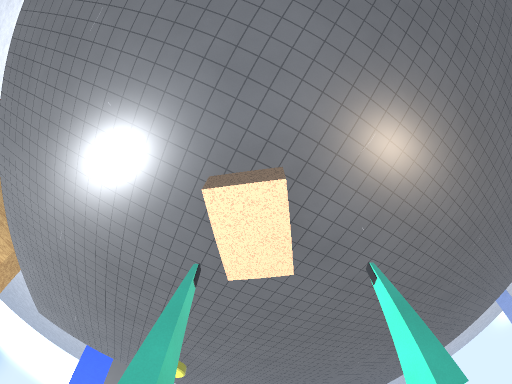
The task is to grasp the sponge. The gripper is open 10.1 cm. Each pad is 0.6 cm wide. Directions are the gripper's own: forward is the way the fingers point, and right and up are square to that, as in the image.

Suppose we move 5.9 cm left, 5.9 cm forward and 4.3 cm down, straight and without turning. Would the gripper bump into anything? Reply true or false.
true
